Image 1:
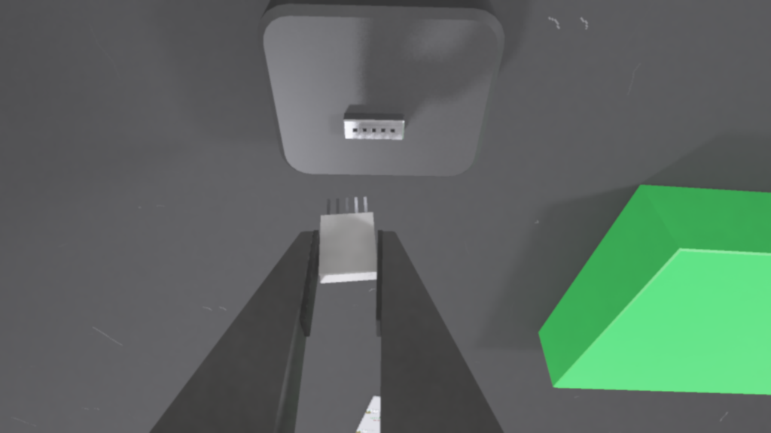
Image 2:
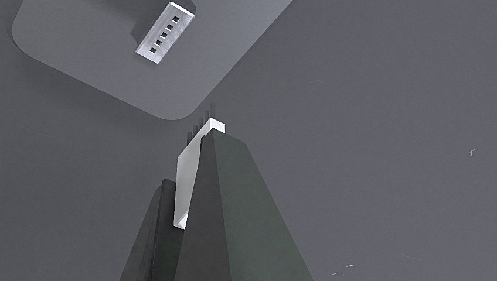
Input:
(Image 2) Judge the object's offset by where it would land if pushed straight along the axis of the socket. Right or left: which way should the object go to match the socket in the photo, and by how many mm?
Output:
Left, 10 mm
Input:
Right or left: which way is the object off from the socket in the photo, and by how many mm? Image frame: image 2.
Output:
Right, 10 mm
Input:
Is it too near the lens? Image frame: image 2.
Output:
No
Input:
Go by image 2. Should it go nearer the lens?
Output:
Yes
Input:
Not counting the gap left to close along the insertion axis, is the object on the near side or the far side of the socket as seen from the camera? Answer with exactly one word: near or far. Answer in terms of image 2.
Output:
far
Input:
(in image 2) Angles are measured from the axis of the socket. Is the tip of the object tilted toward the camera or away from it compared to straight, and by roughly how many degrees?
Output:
Away from the camera, 4.3°
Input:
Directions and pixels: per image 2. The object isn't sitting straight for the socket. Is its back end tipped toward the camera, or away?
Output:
Toward
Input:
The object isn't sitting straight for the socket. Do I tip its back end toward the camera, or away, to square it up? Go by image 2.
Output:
Away
